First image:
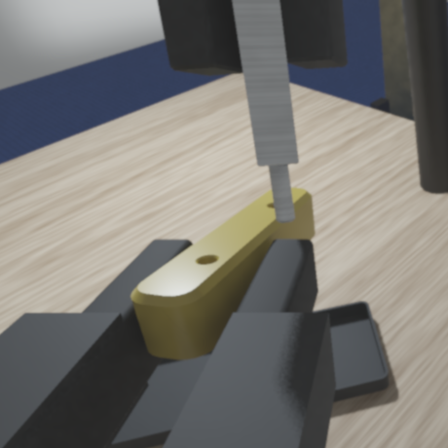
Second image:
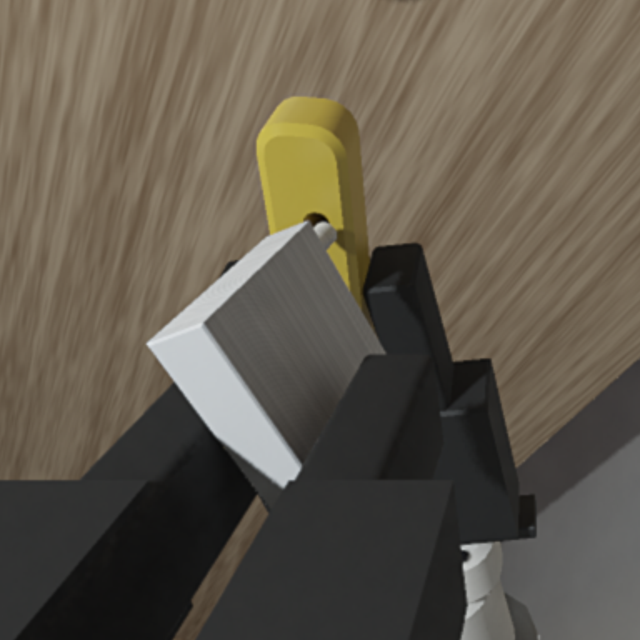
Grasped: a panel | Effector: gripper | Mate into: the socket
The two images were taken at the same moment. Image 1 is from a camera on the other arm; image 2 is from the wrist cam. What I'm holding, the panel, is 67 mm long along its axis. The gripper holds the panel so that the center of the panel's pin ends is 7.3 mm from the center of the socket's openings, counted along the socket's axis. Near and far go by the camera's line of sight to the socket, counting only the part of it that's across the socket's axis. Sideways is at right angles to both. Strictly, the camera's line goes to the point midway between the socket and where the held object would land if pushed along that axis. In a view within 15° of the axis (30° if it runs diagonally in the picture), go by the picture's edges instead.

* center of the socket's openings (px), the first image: (245, 228)
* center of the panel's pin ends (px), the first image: (282, 207)
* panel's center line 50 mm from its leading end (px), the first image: (258, 29)
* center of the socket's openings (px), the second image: (328, 307)
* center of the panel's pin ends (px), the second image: (375, 317)
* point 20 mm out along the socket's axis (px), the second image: (311, 355)
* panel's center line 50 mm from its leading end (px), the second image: (308, 427)
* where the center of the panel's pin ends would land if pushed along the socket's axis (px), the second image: (379, 301)
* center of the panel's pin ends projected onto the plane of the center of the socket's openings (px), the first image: (285, 228)
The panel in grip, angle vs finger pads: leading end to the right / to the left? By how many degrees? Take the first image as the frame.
0°
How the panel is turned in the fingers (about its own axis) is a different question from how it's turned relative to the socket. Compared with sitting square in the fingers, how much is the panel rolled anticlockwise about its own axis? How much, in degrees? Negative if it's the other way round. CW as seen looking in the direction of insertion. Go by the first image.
21
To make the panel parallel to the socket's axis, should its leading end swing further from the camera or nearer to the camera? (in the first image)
further
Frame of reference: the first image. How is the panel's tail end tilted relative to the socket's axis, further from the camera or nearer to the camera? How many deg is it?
further, 10°
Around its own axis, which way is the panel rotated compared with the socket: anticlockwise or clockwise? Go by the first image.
anticlockwise
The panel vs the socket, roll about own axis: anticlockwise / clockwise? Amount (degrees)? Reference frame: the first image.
anticlockwise, 27°
